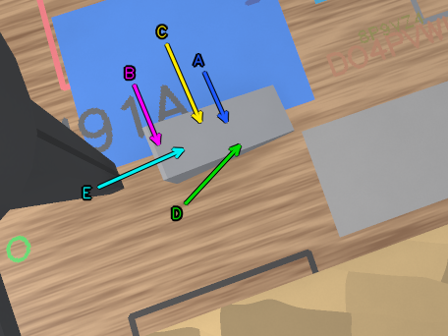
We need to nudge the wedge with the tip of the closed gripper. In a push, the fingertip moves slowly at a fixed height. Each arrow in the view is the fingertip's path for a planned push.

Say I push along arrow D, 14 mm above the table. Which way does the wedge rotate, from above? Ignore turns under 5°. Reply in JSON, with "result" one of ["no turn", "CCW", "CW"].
{"result": "CCW"}
